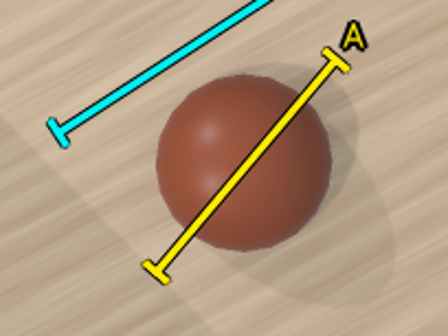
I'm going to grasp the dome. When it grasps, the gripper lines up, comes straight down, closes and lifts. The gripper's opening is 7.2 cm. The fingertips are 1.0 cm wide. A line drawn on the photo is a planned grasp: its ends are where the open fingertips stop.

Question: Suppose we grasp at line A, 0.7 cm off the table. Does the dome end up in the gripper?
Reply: Yes
